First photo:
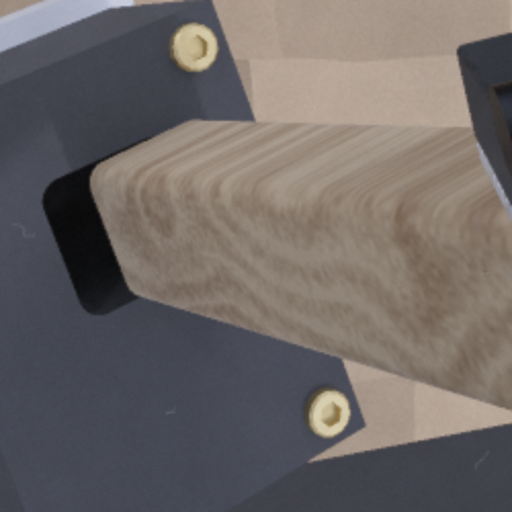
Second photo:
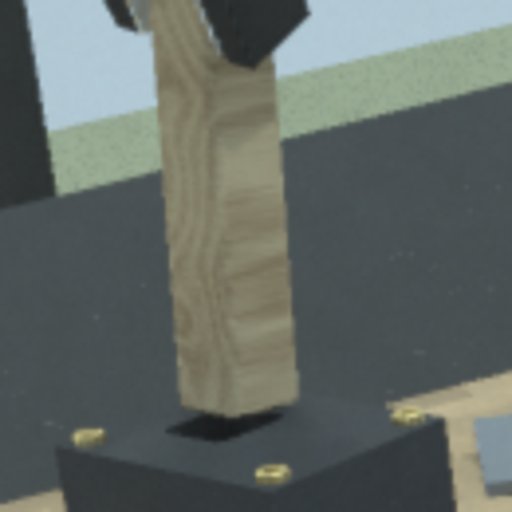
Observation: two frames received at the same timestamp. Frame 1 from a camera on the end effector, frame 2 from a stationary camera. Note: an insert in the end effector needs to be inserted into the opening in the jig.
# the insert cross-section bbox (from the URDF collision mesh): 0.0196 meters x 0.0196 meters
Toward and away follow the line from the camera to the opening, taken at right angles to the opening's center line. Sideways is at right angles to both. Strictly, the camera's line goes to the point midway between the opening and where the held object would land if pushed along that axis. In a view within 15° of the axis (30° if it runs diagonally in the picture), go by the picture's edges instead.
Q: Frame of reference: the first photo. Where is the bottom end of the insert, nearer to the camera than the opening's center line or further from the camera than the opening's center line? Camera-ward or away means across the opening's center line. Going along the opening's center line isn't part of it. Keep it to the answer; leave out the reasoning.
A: Further

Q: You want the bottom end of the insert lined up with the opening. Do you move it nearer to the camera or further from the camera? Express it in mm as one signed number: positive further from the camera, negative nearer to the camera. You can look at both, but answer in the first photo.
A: -3.8

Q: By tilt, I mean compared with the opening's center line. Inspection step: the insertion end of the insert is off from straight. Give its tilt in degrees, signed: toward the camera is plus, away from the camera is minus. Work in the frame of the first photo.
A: 4°

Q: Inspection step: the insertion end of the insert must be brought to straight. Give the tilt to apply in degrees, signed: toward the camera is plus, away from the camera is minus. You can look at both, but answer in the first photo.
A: -4°

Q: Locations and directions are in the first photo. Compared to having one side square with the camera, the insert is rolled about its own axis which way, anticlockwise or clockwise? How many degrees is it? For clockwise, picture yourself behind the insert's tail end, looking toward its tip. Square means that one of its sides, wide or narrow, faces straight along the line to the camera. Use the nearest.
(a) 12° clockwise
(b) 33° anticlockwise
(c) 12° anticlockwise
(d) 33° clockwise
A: b
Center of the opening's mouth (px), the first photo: [127, 225]
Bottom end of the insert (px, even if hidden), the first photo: [167, 206]
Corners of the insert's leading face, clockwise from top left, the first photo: [89, 174], [198, 121], [241, 237], [135, 294]
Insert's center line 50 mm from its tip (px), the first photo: [378, 240]
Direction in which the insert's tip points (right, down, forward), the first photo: [-0.49, 0.05, 0.87]
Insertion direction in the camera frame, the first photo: [-0.42, 0.02, 0.91]
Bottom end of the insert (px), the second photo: [240, 405]
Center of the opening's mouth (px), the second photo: [224, 423]
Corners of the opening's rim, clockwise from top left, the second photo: [158, 431], [227, 404], [290, 415], [220, 443]
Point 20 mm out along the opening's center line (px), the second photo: [211, 334]
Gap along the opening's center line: 2.4 mm
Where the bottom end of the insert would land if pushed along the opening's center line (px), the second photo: [241, 415]
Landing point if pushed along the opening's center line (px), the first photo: [161, 204]
